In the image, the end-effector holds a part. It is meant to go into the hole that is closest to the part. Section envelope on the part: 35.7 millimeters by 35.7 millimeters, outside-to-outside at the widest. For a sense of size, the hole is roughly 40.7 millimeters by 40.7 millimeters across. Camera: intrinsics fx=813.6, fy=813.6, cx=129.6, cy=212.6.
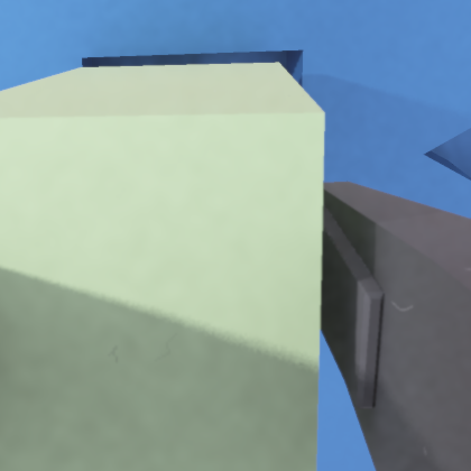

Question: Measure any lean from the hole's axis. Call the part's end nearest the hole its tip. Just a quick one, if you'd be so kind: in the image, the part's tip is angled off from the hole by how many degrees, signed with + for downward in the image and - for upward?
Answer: +5°
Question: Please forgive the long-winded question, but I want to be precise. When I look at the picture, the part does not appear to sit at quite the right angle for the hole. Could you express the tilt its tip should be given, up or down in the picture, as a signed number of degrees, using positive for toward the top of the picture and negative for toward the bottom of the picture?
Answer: +5°
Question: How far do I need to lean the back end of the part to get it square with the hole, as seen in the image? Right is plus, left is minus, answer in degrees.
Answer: 5°
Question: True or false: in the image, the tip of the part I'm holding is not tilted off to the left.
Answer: True
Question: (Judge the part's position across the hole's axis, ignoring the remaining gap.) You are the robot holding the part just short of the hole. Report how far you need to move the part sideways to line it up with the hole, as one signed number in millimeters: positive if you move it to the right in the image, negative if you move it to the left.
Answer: +2.7 mm
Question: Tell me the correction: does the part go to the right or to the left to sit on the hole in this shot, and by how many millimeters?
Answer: To the right, 2.7 millimeters
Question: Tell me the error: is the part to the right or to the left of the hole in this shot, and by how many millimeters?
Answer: To the left, 2.7 millimeters
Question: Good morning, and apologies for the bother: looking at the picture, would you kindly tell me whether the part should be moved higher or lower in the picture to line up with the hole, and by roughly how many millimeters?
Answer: Lower, by 1.2 mm
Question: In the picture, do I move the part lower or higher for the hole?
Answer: Move it lower in the picture.
